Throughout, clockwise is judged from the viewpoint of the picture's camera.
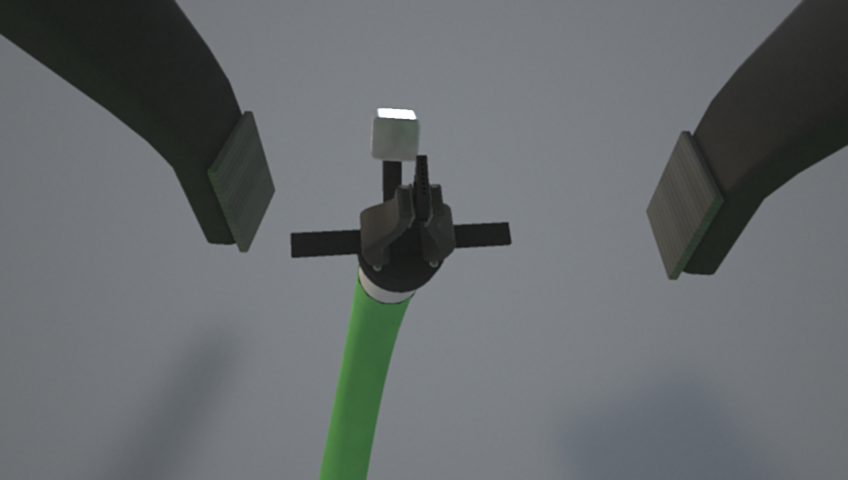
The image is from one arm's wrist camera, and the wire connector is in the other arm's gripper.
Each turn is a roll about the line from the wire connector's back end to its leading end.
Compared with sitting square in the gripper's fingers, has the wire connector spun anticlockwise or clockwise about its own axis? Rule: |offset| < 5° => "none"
none

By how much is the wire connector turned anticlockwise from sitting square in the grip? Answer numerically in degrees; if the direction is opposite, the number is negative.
-4
